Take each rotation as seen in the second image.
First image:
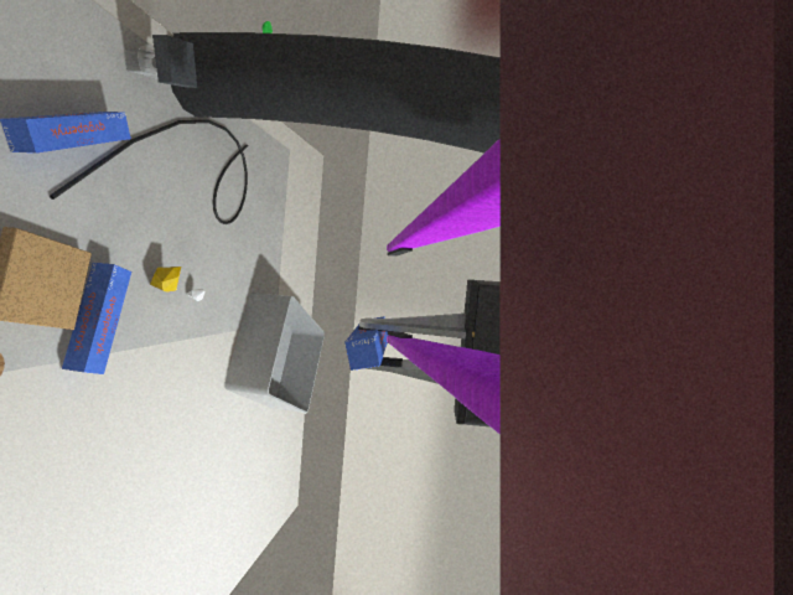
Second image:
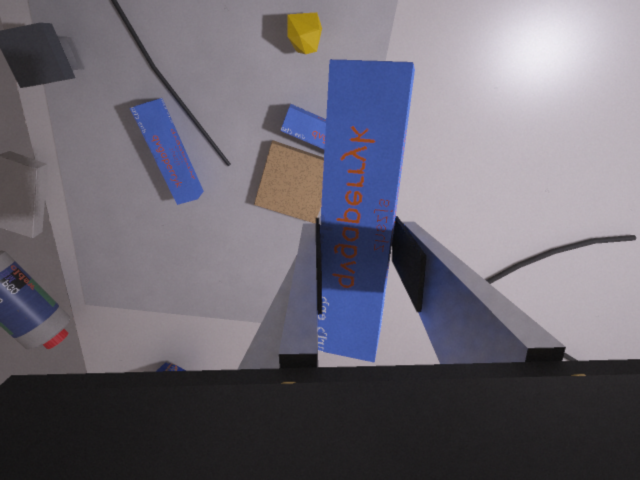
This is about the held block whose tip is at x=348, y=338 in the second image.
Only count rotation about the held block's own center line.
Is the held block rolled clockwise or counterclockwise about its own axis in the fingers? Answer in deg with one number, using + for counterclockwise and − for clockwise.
-15.5
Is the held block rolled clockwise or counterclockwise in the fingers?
clockwise
